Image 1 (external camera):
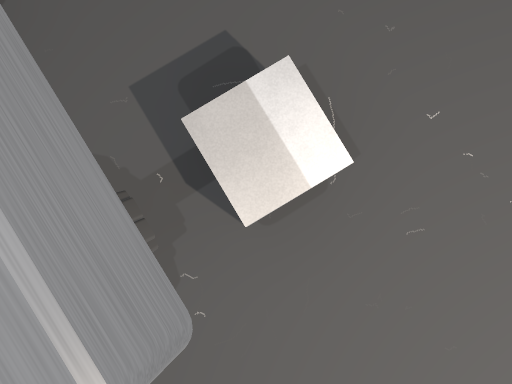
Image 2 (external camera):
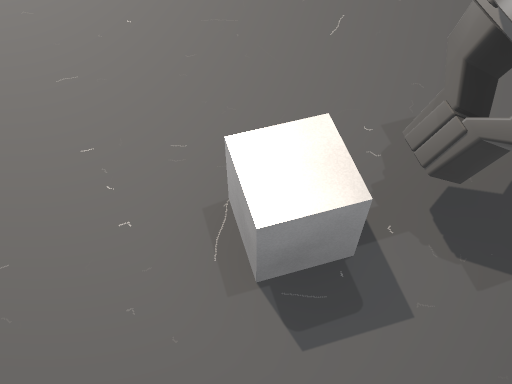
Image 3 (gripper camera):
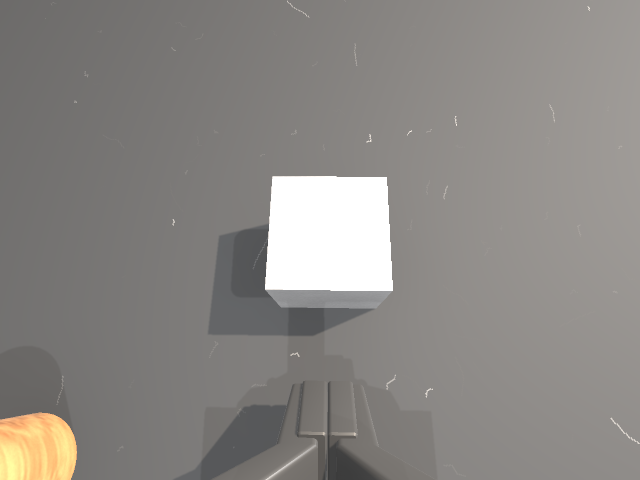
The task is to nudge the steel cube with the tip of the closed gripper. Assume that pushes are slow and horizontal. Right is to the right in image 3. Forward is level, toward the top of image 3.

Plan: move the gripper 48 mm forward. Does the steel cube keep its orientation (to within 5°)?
Yes.

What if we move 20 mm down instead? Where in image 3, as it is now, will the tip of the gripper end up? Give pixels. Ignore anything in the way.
(327, 405)

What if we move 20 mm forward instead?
(327, 350)
